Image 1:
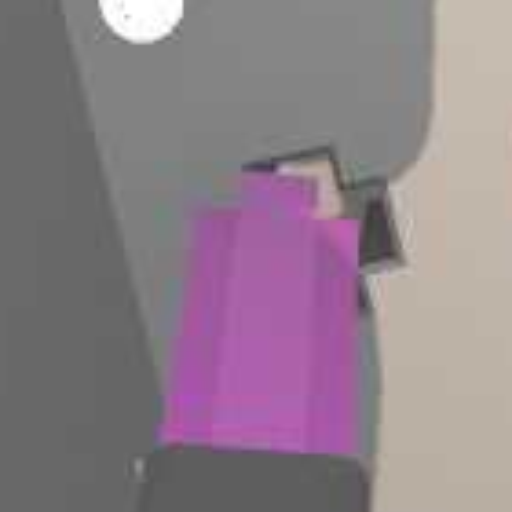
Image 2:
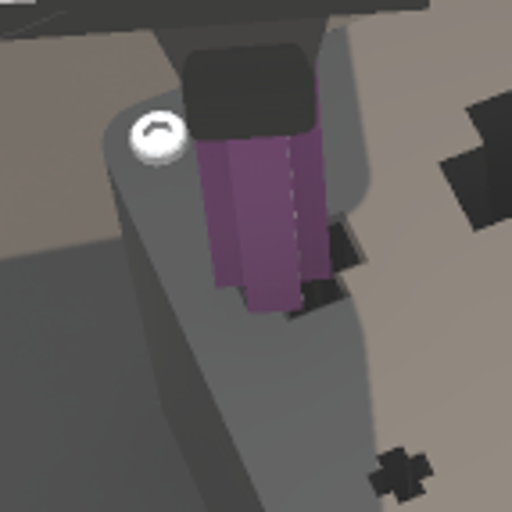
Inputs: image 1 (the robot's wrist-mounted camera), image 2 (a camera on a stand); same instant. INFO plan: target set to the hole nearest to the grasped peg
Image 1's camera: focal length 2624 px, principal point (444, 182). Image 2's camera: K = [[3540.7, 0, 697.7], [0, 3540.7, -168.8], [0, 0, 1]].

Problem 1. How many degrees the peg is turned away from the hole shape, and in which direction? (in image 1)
19° clockwise
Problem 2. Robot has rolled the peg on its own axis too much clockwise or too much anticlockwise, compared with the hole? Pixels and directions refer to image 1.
clockwise
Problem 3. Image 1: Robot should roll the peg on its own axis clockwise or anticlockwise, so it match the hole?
anticlockwise
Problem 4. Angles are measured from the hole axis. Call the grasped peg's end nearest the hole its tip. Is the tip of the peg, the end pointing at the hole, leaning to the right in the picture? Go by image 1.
No
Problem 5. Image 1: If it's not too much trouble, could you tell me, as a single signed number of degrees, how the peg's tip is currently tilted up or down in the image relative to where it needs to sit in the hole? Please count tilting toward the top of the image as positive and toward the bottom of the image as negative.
+12°
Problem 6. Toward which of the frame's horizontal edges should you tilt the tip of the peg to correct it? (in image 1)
Toward the bottom edge
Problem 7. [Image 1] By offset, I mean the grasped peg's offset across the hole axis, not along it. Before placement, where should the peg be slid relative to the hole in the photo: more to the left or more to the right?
It should be slid more to the right.
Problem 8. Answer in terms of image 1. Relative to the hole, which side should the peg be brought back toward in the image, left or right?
Right
